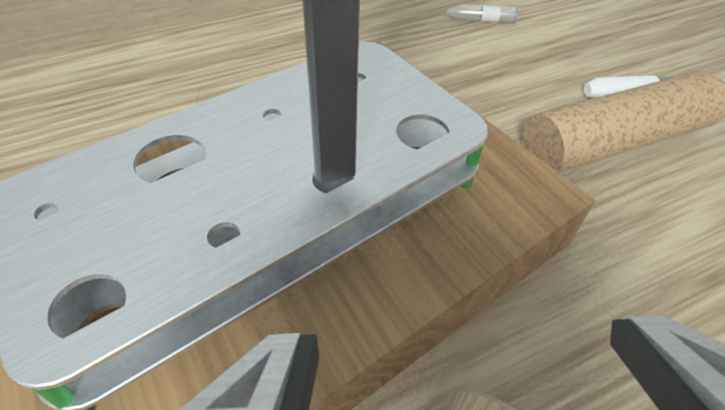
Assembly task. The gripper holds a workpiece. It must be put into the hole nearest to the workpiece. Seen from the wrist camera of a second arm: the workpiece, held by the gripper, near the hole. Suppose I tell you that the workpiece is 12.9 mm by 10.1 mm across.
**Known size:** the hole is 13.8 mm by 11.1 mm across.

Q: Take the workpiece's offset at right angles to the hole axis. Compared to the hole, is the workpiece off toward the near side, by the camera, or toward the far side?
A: Toward the near side, 4.5 mm.

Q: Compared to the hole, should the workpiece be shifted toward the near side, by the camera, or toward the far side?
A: Toward the far side, 4.5 mm.

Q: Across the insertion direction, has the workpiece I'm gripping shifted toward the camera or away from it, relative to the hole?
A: It has shifted toward the camera.

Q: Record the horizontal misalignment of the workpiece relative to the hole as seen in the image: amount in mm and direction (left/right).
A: 0.7 mm right

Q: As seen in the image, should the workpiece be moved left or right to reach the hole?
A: Left

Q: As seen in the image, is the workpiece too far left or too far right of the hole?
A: Too far right

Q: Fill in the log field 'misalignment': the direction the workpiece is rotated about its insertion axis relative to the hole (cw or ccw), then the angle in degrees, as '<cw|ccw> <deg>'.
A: cw 19

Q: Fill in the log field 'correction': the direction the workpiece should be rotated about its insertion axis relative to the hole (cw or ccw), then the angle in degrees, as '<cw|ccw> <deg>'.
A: ccw 19
